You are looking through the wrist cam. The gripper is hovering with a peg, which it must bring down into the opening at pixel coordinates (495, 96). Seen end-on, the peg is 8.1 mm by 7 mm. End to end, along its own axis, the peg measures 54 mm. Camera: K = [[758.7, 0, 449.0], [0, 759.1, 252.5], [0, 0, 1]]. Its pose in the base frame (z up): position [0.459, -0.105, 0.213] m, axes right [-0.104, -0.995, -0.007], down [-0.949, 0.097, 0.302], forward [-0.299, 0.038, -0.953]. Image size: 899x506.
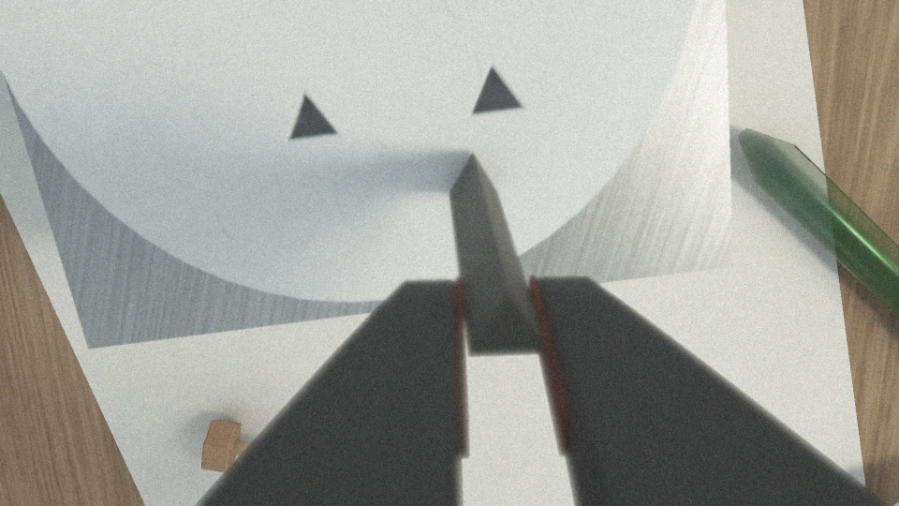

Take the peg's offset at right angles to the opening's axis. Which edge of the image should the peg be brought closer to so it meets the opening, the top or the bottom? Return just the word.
top
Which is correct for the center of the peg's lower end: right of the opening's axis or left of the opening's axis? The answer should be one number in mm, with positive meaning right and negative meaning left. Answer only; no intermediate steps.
-3
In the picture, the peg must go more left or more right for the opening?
More right
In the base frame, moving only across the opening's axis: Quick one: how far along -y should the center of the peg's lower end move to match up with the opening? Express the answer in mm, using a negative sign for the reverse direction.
5
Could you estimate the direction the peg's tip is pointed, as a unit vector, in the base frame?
[0.08, 0.04, -1.00]
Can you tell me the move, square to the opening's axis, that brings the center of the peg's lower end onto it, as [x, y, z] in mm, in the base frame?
[12.9, -4.8, 0.0]
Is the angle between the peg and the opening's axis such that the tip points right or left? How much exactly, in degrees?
2.5 degrees left
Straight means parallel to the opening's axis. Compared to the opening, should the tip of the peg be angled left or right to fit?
Right.
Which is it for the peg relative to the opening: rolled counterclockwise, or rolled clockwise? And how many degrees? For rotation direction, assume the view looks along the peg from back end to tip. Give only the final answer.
6.7 degrees clockwise
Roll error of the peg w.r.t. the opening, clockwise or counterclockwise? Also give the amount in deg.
6.7 degrees clockwise
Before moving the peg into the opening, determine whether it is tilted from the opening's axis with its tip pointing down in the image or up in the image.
Up
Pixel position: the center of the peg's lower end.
(473, 179)
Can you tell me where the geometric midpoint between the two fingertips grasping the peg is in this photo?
(495, 292)
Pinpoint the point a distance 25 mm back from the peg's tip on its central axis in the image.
(485, 232)
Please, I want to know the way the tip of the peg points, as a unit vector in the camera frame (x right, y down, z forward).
[-0.04, -0.38, 0.93]
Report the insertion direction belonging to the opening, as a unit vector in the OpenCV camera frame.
[0.01, -0.30, 0.95]
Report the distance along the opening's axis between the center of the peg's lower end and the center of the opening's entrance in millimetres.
Can't tell exactly when looking along the axis: about 0 to 4 mm. A look from the side would help.
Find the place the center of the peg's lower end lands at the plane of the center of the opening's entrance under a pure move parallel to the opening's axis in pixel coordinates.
(473, 178)
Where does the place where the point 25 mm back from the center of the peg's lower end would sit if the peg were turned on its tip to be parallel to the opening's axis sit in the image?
(477, 218)
